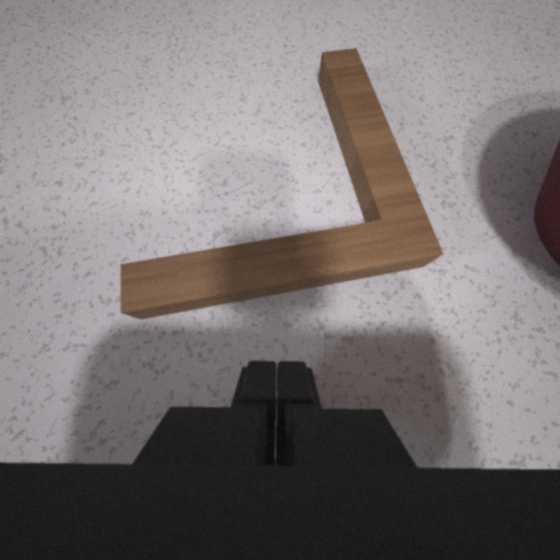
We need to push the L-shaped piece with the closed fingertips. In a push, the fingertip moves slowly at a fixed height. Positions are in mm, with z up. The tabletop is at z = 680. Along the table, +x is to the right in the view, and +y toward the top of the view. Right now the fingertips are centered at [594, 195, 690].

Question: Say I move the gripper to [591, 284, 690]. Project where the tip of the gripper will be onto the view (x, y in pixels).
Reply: [271, 177]

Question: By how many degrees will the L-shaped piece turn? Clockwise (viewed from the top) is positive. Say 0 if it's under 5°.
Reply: 27
